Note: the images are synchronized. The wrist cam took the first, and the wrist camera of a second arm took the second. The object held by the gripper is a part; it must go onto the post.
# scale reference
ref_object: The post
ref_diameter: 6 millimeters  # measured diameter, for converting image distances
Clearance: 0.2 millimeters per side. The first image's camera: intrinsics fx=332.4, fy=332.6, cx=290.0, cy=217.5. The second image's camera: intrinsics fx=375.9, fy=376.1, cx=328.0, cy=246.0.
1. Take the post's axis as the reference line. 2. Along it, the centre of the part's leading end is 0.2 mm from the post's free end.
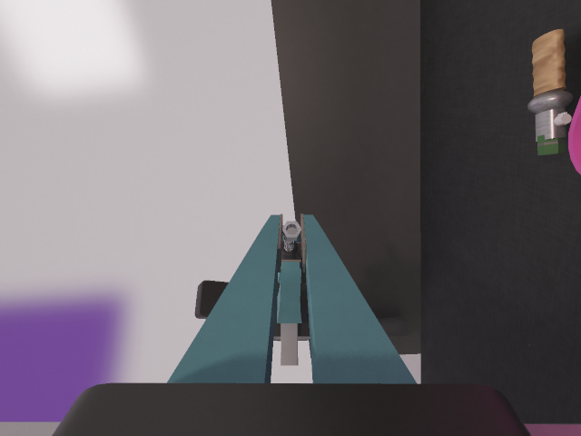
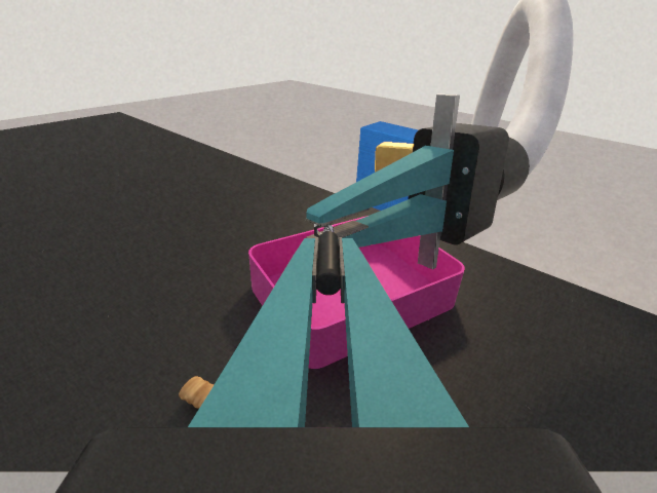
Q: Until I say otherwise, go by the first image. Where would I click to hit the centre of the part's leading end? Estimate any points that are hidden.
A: (291, 232)
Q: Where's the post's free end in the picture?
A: (289, 238)
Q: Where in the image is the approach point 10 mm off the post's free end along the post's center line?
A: (289, 232)
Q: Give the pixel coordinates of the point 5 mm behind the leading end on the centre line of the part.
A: (291, 229)
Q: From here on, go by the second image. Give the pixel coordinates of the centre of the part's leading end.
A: (322, 231)
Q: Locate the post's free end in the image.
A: (328, 229)
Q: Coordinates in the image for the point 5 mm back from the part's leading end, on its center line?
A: (322, 228)
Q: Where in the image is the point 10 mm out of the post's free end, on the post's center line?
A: (328, 222)
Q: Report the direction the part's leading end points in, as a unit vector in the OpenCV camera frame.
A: [0.00, 0.43, -0.91]
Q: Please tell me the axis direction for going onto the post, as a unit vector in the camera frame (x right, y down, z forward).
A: [0.00, 0.41, -0.91]
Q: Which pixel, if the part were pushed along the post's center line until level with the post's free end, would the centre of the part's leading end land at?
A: (322, 231)
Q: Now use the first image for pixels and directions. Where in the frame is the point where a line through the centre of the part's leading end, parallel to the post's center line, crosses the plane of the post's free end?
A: (291, 232)
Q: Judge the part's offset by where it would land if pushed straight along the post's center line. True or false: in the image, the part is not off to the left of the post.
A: True
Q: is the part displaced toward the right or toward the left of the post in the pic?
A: toward the right
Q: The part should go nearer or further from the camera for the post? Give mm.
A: Nearer, 3.5 mm.
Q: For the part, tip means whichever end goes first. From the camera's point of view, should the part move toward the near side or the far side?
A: Toward the near side.
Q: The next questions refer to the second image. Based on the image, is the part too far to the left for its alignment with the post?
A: Yes
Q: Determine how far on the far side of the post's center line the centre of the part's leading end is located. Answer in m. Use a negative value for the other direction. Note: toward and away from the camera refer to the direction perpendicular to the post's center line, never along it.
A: 0.0016
